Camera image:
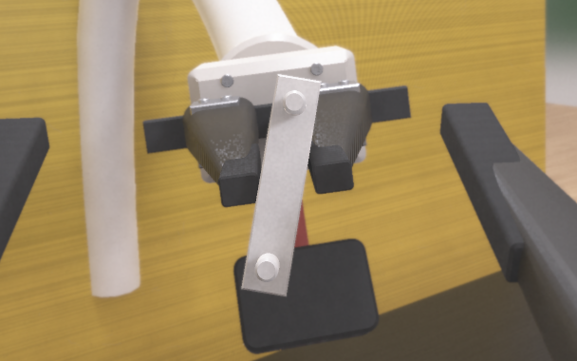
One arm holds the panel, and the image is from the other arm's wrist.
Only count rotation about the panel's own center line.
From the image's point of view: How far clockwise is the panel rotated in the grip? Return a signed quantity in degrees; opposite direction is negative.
17

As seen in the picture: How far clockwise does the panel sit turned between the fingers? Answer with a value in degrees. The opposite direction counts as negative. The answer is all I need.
17
